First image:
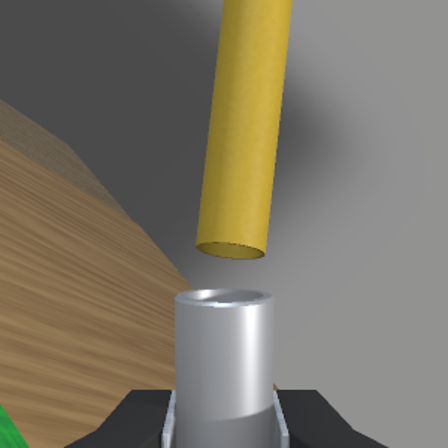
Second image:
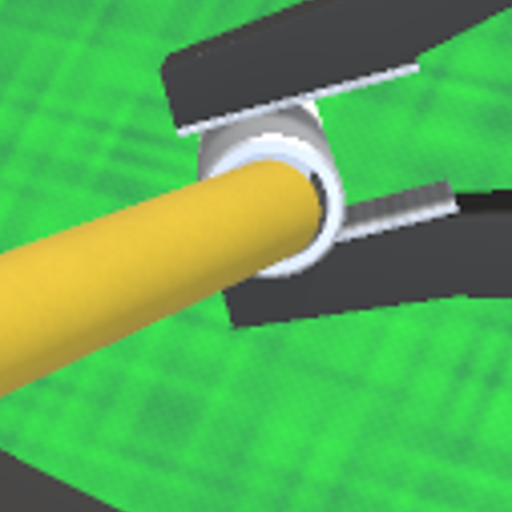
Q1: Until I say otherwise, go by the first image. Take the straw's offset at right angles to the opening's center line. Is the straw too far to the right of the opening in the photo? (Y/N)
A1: Y
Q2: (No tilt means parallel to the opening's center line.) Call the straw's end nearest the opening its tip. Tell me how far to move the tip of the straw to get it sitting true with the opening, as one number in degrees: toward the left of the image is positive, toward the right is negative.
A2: -6°
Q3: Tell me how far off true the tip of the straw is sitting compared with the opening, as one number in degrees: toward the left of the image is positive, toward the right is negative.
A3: 6°
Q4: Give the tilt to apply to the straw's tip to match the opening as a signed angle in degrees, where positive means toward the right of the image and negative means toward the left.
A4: +6°
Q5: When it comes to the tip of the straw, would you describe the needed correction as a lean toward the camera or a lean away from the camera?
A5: Away
